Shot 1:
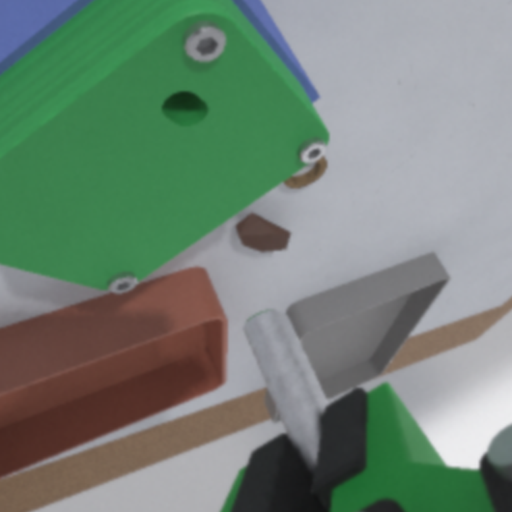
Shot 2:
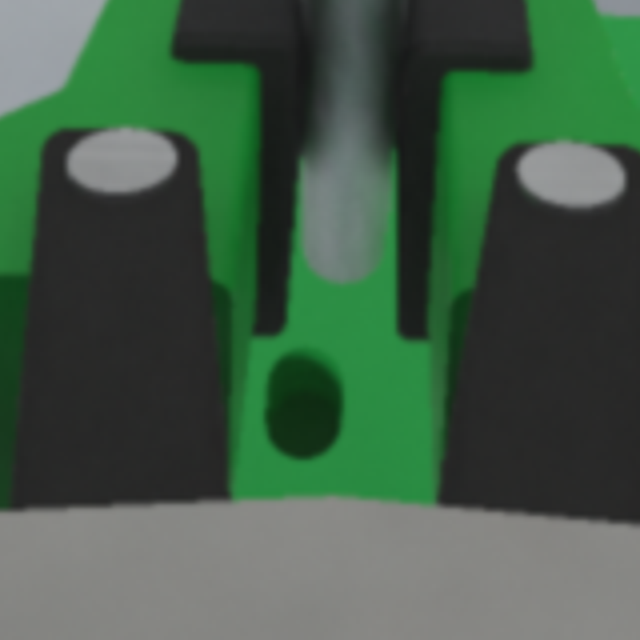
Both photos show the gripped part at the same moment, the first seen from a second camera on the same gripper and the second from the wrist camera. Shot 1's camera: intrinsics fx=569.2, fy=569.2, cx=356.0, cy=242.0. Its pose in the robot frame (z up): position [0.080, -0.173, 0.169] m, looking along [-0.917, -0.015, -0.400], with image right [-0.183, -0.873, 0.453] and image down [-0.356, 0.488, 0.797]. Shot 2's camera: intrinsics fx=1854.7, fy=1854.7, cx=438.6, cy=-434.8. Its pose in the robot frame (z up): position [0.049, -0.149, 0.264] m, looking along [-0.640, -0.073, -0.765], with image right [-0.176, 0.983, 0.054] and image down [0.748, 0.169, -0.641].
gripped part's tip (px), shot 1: (264,320)
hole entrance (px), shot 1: (185,109)
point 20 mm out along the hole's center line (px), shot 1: (227,197)
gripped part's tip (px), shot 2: (344,223)
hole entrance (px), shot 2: (304,402)
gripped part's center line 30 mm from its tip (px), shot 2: (353,33)
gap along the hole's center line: 41.3 mm
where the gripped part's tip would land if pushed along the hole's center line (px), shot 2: (337,403)
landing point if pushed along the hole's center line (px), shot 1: (172,118)
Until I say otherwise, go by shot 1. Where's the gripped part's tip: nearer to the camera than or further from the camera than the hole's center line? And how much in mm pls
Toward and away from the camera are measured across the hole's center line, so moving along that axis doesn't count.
further, 0.9 mm
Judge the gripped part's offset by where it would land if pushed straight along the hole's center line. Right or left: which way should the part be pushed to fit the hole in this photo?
It should be pushed to the right.
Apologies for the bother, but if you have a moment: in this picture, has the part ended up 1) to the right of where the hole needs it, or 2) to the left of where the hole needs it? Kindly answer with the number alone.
2
